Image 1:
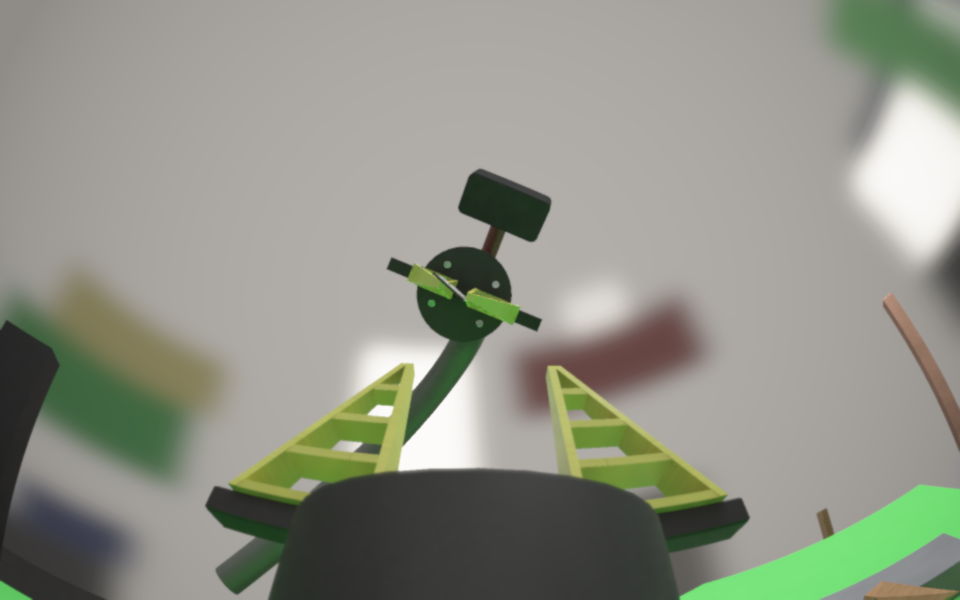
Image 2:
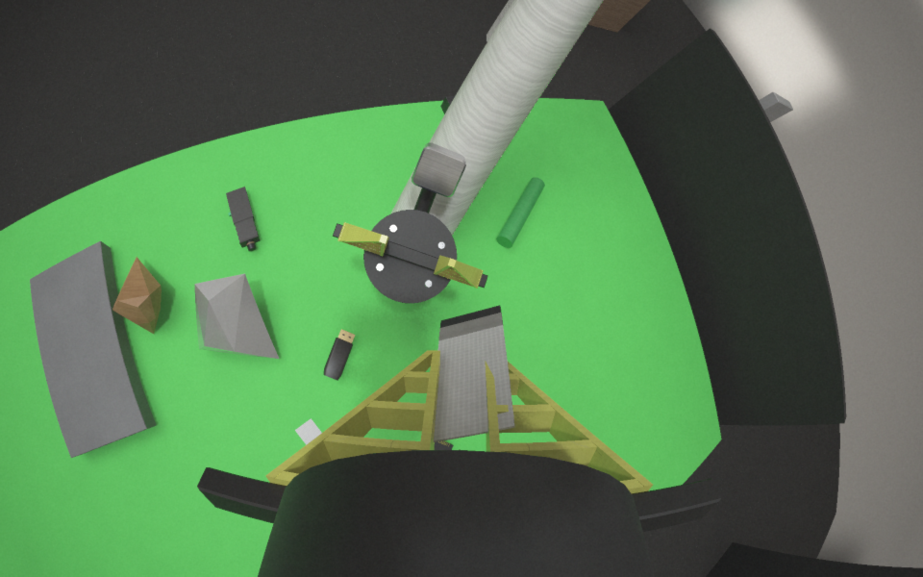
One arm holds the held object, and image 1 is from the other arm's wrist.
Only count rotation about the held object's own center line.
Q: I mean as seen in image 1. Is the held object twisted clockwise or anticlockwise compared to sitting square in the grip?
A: Clockwise
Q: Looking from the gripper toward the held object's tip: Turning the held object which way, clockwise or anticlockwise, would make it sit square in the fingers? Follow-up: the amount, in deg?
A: Clockwise, 19°
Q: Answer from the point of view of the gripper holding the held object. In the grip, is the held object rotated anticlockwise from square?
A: Yes
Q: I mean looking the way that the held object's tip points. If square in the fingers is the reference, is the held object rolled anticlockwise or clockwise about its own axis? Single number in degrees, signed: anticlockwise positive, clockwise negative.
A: 19
